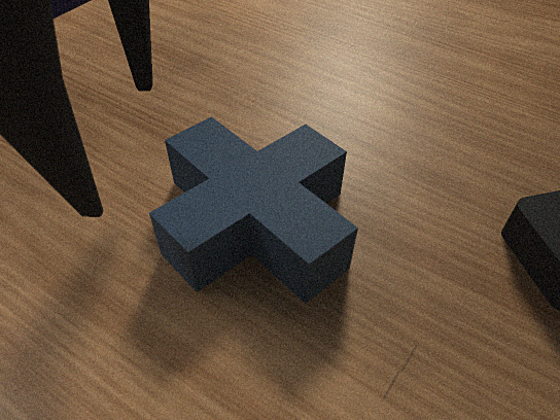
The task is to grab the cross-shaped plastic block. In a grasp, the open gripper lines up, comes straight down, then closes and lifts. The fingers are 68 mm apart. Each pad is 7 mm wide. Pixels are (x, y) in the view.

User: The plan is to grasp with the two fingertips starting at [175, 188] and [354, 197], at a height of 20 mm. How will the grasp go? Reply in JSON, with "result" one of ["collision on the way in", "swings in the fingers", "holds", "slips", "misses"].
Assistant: {"result": "holds"}
